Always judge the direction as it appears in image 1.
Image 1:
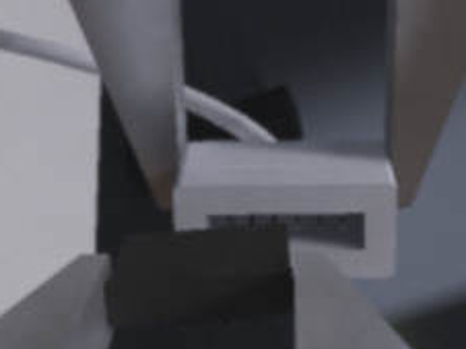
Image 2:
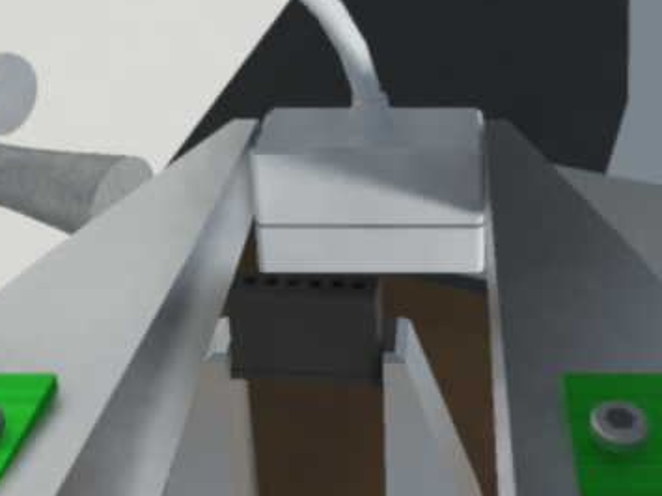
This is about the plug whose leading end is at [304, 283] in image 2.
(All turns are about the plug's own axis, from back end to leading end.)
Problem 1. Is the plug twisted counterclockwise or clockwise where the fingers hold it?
Counterclockwise
